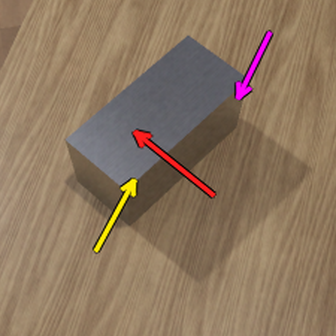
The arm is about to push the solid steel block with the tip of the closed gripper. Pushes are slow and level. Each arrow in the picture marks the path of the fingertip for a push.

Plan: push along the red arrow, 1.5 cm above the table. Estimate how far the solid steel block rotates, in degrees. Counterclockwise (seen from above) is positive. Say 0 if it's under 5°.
-36
